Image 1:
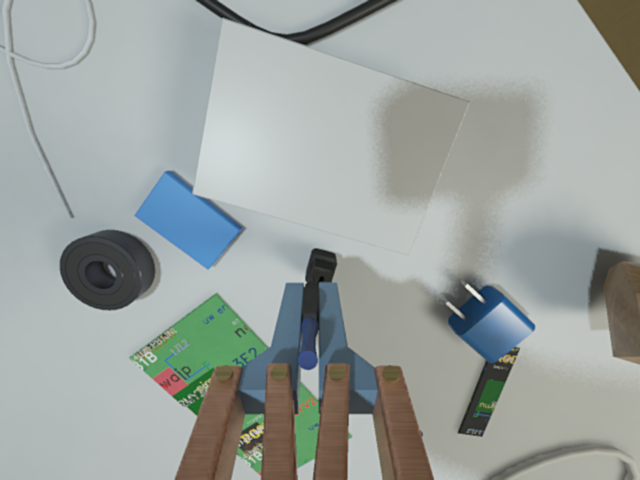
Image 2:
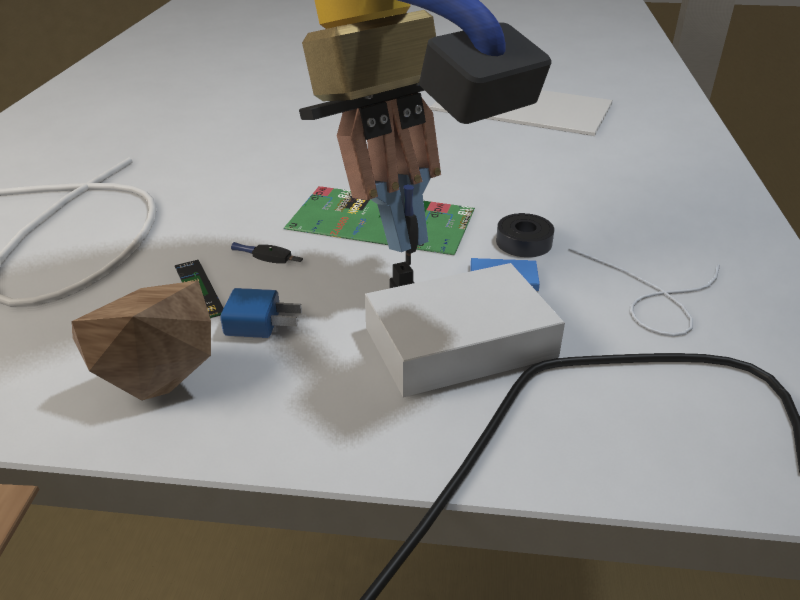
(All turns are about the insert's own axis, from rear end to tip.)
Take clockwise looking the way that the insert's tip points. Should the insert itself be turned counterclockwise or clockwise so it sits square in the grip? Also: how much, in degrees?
0 degrees
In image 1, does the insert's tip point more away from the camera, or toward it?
Away
